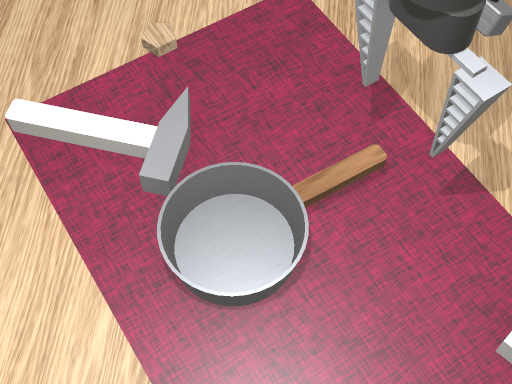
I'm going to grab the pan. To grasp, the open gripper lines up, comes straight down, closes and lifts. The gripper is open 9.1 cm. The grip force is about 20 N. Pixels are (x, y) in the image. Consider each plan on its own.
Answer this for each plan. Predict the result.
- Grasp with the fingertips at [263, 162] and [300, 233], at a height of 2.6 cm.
A finger hits the pan on the way in.
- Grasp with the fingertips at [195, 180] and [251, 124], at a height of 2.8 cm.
A finger hits the pan on the way in.
